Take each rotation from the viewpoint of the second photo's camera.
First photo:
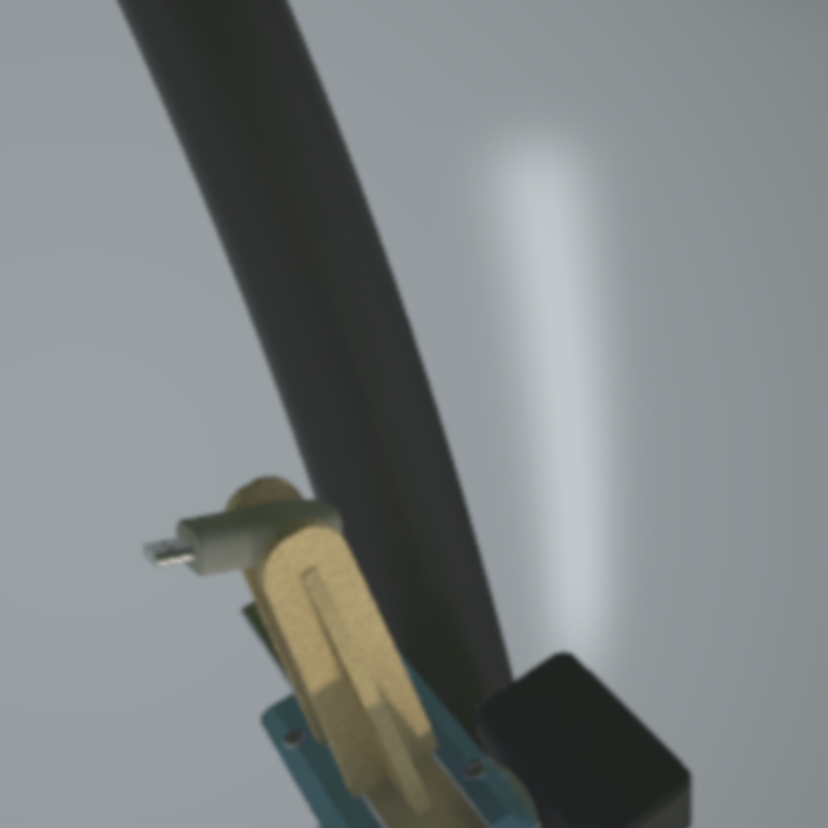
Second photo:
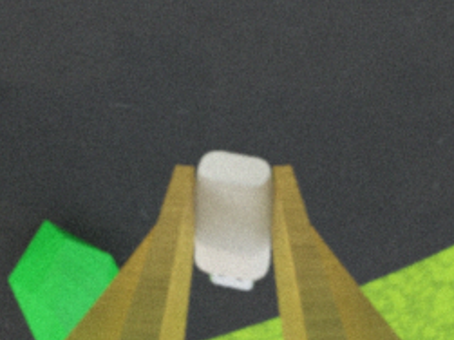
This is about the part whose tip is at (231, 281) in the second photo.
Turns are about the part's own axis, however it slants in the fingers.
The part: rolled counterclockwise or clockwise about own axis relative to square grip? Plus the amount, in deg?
14.2° clockwise
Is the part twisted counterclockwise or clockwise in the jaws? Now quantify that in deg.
14.2° clockwise
